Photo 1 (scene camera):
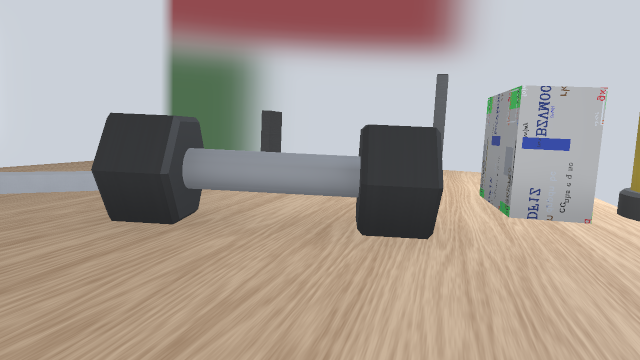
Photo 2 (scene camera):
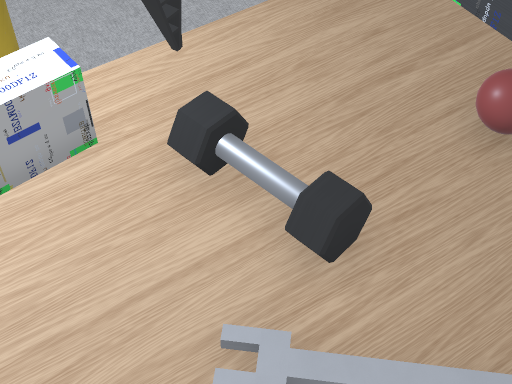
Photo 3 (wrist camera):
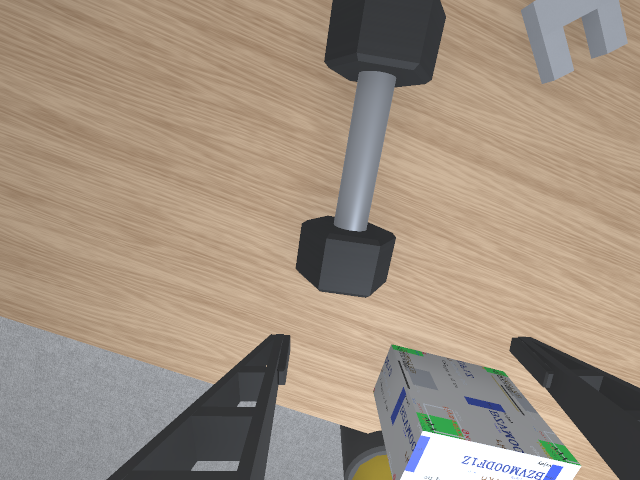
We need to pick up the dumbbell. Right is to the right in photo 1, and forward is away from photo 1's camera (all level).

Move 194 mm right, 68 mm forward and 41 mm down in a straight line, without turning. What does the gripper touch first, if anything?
Nothing
